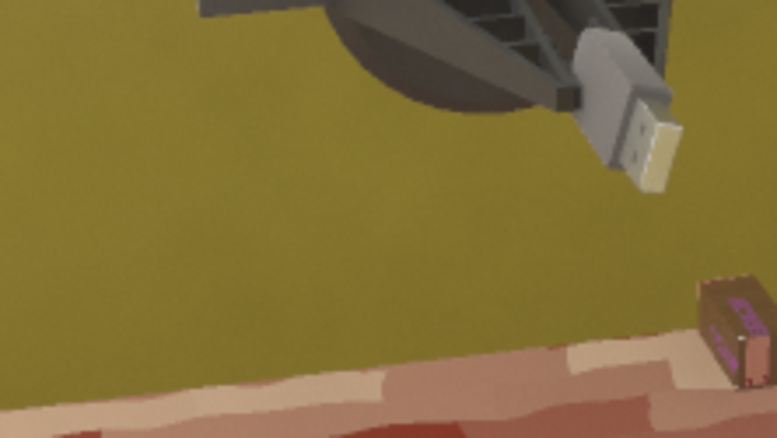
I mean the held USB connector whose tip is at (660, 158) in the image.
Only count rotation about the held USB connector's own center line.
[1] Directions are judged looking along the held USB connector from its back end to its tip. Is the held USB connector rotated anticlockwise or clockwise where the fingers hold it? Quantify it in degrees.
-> Anticlockwise, 16 degrees
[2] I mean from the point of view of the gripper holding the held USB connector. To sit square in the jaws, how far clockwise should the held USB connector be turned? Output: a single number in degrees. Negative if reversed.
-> +16
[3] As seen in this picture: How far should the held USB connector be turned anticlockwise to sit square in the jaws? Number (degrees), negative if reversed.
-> +16
